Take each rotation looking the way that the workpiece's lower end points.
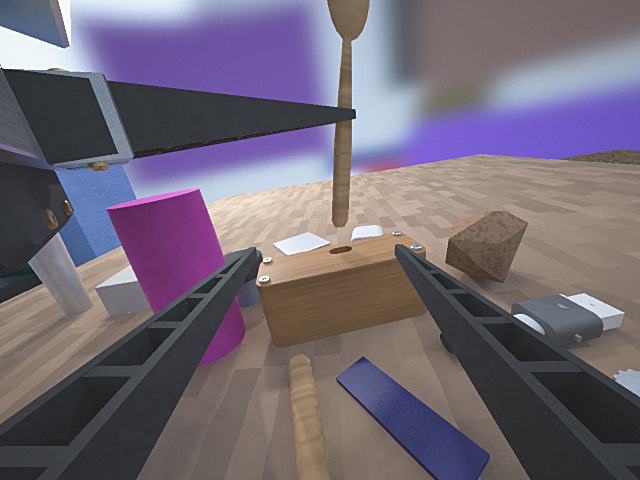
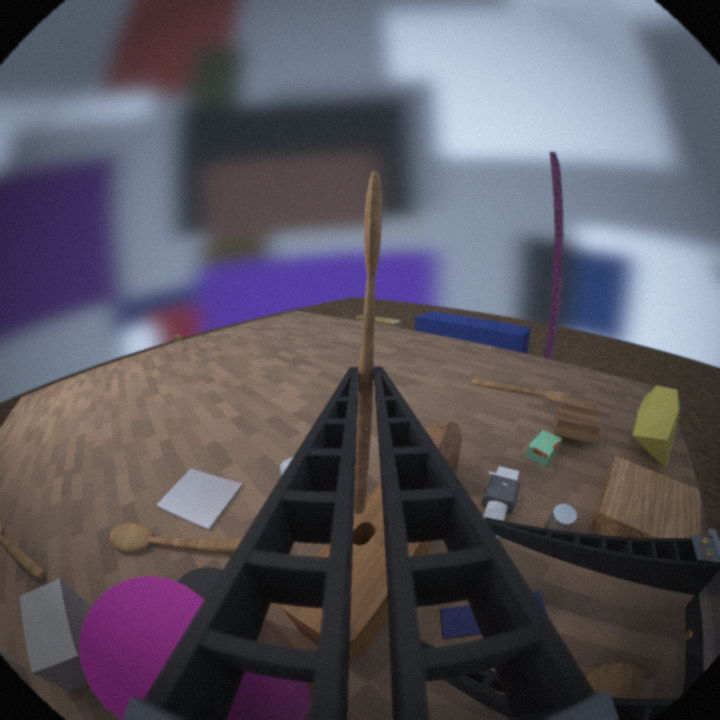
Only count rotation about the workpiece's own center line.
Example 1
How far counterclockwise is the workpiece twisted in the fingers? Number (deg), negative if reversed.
-6
